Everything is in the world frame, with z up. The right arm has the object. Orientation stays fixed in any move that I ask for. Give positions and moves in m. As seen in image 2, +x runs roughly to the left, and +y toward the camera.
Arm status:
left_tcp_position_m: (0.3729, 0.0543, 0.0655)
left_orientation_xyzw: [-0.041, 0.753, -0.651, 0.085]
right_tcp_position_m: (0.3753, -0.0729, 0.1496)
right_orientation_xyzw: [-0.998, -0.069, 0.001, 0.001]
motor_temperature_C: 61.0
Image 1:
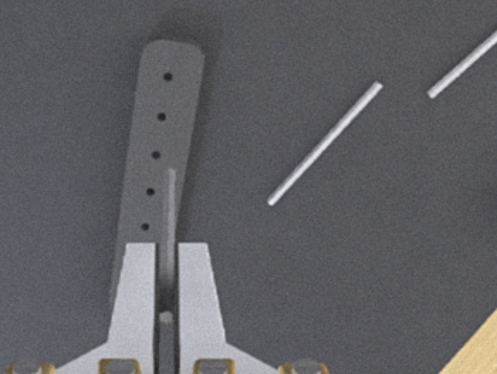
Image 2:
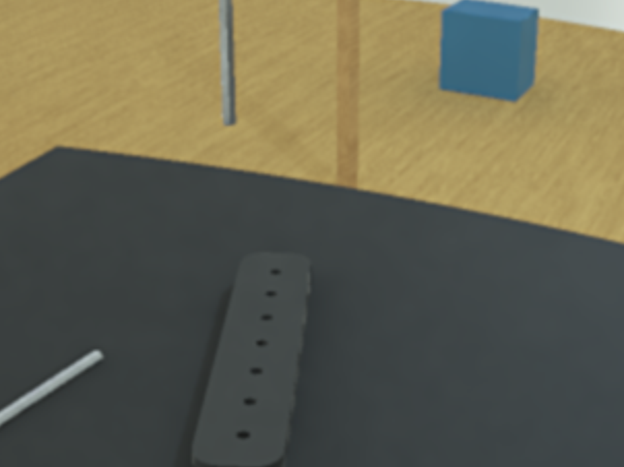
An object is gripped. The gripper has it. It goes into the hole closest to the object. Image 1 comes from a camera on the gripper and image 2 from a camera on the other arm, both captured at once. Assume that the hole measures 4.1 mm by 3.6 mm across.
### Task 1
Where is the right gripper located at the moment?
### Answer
(0.3753, -0.0729, 0.1496)
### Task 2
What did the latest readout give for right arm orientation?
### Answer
[-0.998, -0.069, 0.001, 0.001]
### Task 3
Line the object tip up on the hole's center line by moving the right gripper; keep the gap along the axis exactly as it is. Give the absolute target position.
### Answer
(0.3746, -0.0735, 0.1496)
